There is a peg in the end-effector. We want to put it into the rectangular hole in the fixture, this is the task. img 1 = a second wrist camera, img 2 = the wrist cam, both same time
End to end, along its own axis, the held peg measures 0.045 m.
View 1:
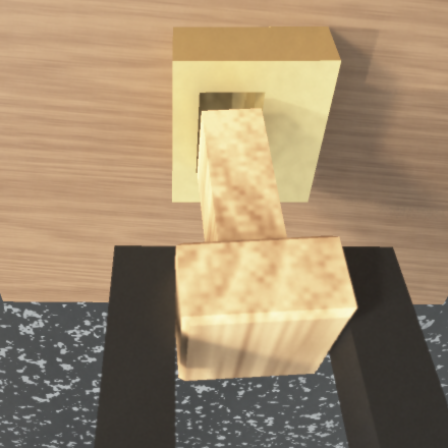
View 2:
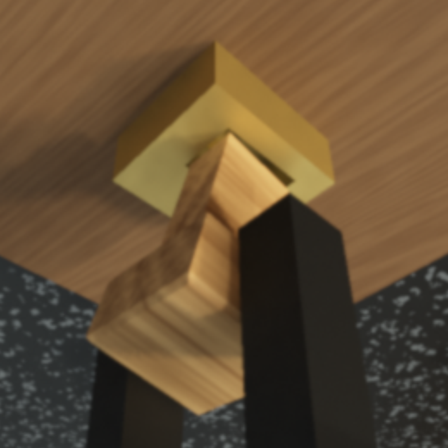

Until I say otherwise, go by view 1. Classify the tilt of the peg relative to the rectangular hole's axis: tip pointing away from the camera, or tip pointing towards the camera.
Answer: Towards
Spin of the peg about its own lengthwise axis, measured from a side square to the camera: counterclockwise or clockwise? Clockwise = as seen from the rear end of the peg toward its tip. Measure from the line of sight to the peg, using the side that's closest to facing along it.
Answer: Clockwise
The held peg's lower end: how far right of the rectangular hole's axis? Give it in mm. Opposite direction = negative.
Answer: -0.4
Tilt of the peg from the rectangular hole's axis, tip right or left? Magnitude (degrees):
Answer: Left, 2 degrees
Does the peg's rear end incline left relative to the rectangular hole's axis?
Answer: No
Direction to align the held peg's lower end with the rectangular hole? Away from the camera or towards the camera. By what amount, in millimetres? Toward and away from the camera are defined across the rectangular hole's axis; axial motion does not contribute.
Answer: Towards, 0.2 mm
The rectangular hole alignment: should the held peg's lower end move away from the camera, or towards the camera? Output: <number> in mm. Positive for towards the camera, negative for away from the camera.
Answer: +0.2
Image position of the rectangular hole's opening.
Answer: (228, 135)
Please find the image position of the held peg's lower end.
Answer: (227, 143)
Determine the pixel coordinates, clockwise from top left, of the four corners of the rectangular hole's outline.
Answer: (199, 92), (265, 92), (254, 173), (196, 173)
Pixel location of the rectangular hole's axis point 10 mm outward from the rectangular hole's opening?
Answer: (231, 166)
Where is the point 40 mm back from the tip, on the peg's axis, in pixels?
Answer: (254, 325)
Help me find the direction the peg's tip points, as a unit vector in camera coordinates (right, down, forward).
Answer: [-0.06, -0.87, 0.49]
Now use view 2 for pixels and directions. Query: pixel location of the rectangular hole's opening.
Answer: (241, 173)
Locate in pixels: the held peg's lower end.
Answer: (241, 179)
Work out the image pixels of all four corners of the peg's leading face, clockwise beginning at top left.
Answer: (190, 164), (229, 133), (292, 194), (252, 220)
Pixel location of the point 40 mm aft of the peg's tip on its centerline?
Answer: (200, 334)
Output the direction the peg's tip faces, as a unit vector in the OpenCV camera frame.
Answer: [0.20, -0.75, 0.63]
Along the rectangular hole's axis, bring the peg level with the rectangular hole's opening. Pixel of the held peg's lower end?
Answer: (241, 171)
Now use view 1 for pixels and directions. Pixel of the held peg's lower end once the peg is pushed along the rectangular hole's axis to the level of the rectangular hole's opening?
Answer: (226, 136)
